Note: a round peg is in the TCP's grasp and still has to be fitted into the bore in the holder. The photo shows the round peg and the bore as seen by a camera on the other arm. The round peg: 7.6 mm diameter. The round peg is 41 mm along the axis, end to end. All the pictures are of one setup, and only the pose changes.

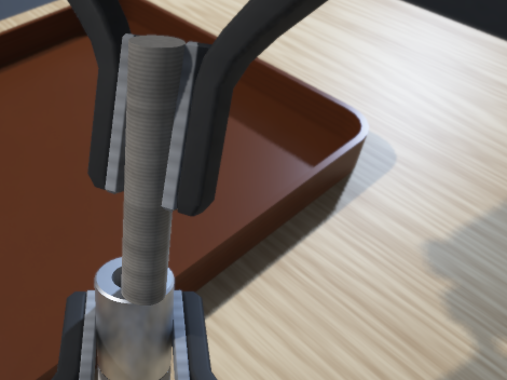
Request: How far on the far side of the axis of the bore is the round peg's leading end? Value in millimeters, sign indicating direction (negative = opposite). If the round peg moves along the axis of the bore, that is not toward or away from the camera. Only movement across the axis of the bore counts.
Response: -5
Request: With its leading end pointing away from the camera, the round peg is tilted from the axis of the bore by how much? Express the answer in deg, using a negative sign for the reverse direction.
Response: 1

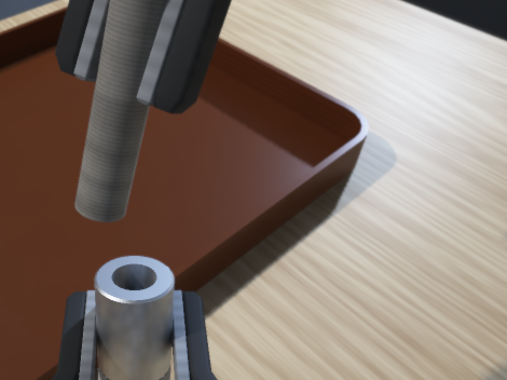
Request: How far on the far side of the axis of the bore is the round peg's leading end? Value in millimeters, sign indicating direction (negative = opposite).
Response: -8
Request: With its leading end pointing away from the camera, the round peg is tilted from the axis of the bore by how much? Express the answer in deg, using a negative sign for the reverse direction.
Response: 2

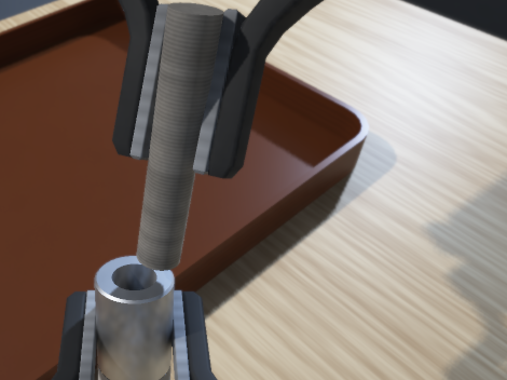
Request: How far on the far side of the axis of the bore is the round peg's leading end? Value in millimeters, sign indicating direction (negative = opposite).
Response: 0
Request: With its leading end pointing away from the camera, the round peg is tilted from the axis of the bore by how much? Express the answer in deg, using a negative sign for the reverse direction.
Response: 3

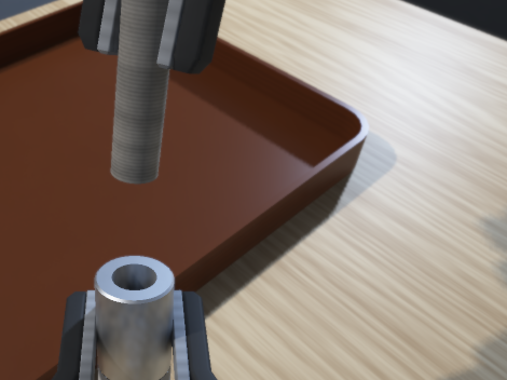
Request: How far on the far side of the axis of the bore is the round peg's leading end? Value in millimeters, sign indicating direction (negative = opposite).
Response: 0
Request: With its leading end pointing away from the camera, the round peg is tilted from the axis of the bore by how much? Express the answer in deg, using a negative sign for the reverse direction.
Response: 3

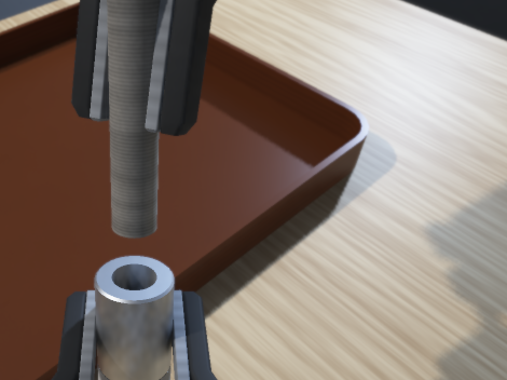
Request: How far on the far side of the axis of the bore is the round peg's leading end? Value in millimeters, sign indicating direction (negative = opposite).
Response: 0
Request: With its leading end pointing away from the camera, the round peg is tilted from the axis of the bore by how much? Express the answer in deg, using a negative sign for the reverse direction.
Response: 0

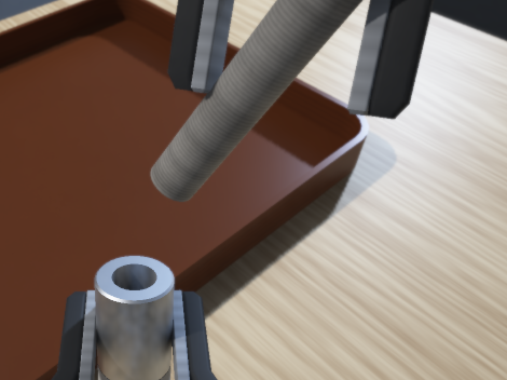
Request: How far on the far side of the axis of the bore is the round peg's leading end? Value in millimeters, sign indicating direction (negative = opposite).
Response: -4
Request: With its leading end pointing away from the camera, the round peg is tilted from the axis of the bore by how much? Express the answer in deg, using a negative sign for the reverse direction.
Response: 20

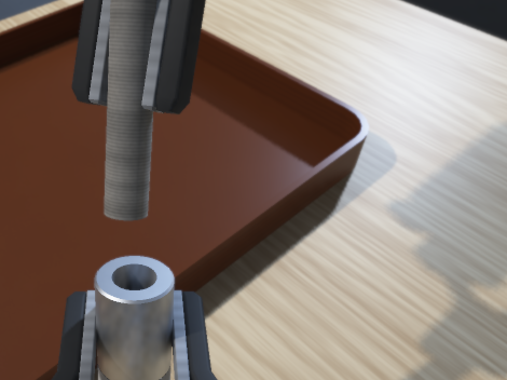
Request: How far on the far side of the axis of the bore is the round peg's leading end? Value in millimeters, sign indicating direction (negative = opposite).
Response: 3
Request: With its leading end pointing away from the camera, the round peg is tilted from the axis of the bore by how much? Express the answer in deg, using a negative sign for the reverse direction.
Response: -10

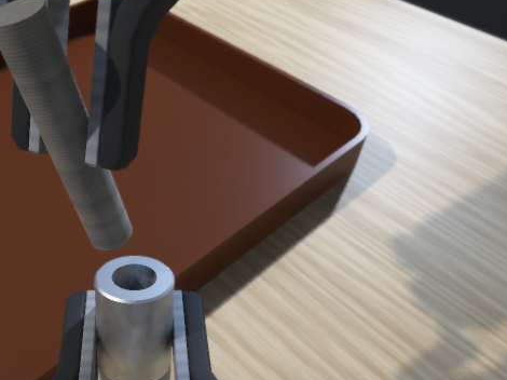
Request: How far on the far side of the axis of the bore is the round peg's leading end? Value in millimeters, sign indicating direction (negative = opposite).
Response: 2
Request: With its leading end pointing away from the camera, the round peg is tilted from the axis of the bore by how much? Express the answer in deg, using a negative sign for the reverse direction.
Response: 15
